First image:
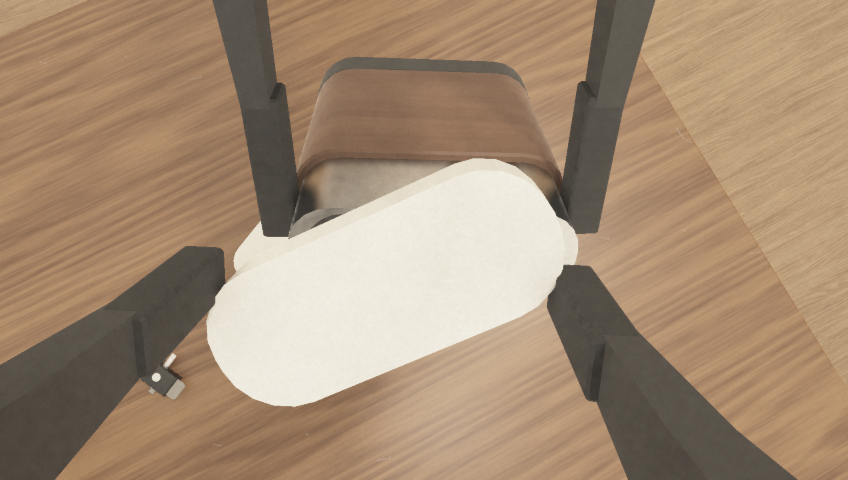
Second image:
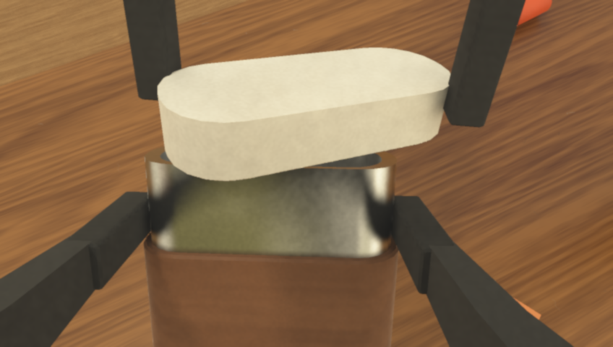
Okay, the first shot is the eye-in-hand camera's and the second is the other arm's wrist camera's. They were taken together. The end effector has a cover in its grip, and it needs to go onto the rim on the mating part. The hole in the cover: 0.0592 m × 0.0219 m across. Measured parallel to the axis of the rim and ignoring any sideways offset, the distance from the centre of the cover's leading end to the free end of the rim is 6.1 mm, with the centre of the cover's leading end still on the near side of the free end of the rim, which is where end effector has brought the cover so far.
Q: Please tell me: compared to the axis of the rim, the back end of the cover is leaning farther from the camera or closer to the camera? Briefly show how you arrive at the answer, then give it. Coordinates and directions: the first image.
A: If it were straight, the cover would be seen about 38° from end-on
It's seen about 20° from end-on
Its back end leans 38 - 20 = 18° closer to the camera, so its leading end points farther from the camera
=> Closer
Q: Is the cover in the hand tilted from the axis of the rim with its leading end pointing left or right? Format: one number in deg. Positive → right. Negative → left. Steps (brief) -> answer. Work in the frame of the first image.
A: Leading end at [387, 271]
10 mm back along its center line: [382, 290]
If it were straight, that would be at [385, 306]
The difference has a component of 2.8 px left
At about 5.73 px/mm, that's 2.8 / 5.73 = 0.5 mm
Its back end leans asin(0.5 / 10) = 3° that way, so its leading end points right
=> 3
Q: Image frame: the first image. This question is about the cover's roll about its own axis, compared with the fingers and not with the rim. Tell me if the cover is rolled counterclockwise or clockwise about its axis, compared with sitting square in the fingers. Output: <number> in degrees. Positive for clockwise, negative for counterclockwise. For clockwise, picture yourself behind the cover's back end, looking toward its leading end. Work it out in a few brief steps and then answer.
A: Across its leading end, its midline runs from [240, 335] to [544, 202]
Square in the fingers, that would run from [219, 262] to [555, 279]
So it's rolled about 28° counterclockwise
=> -28
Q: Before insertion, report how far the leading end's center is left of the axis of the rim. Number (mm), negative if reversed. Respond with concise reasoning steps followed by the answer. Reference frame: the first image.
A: Leading end at [387, 271], rim at [433, 253]
Gap along the axis ≈ 6.1 mm
Pushed straight on, it lands at [387, 252]
Its miss has a component of 46.2 px left
Scale that way ≈ 5.07 px/mm
Offset = 46.2 / 5.07 = 9.1 mm
=> 9.1
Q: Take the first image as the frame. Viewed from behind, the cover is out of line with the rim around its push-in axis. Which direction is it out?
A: Counterclockwise
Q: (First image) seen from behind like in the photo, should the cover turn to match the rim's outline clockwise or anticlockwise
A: clockwise
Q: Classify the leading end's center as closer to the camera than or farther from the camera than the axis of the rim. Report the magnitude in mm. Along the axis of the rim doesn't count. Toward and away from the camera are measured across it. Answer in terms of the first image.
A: Closer, 0.4 mm
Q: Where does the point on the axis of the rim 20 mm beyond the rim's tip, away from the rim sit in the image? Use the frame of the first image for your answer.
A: [438, 321]
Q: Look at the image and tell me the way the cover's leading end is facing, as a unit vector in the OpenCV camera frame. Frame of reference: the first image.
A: [0.02, -0.28, 0.96]
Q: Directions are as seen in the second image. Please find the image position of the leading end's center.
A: [311, 129]
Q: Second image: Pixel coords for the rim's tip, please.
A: [271, 155]
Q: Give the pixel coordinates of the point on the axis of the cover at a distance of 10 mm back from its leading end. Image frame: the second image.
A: [314, 89]
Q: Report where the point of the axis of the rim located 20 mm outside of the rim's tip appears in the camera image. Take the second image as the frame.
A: [270, 66]
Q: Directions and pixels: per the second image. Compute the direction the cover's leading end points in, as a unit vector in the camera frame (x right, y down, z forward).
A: [-0.07, 0.82, 0.57]
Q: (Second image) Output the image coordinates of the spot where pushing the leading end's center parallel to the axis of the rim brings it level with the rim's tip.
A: [311, 156]
